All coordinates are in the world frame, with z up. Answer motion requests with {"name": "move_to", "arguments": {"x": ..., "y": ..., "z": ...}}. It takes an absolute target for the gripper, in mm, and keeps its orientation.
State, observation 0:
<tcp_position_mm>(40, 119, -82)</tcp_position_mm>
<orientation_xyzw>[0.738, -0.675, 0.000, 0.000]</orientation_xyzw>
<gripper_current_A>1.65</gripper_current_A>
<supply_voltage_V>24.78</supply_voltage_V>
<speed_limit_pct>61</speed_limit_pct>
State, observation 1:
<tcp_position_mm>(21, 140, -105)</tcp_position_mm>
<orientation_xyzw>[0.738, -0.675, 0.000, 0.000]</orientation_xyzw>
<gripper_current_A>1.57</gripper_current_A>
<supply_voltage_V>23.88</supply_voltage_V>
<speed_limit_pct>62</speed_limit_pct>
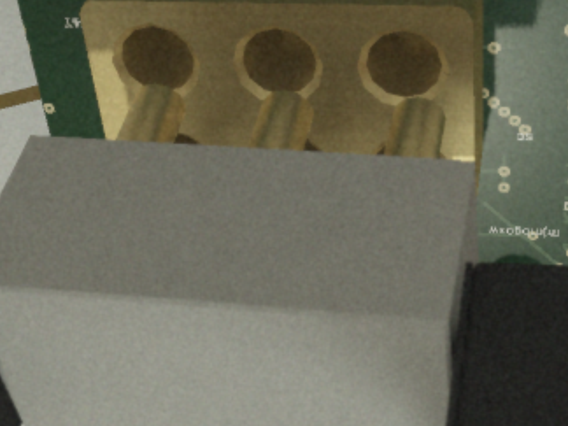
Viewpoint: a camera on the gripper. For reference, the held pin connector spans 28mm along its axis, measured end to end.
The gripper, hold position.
{"name": "move_to", "arguments": {"x": 21, "y": 140, "z": -105}}
